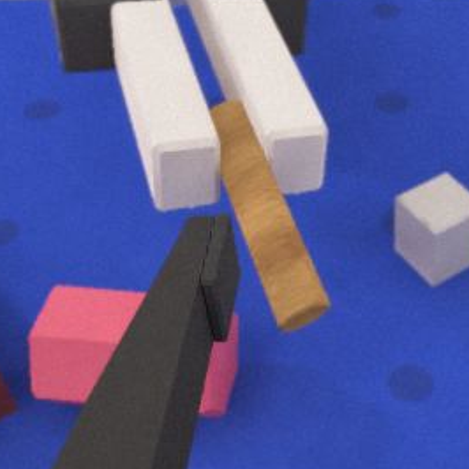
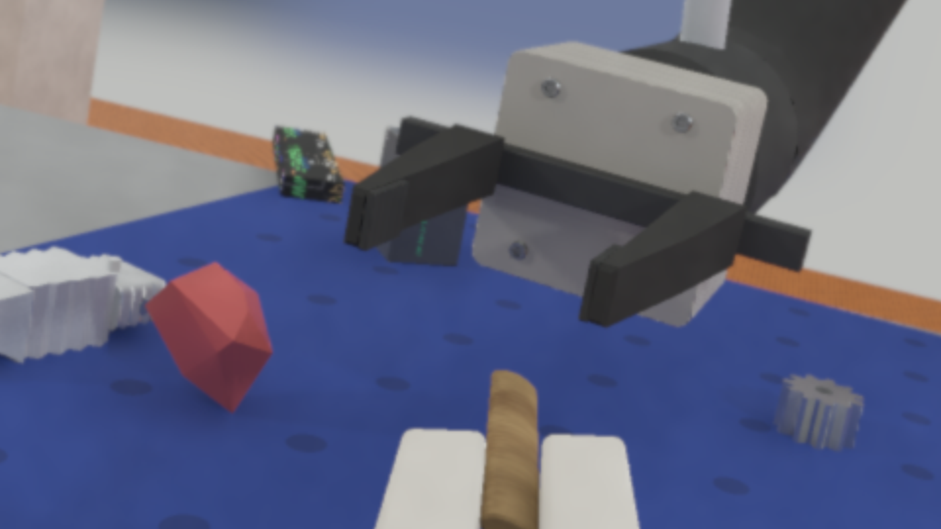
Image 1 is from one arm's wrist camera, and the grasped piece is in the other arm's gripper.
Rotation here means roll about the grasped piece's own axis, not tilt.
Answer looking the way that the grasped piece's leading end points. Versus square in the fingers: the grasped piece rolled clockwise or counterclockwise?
Clockwise

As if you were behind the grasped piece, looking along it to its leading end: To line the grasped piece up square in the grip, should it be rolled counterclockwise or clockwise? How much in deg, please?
27° counterclockwise

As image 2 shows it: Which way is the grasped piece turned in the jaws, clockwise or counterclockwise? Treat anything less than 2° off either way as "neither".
Clockwise

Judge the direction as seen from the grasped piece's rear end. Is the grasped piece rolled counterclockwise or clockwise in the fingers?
Clockwise

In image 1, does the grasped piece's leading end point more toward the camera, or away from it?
Toward
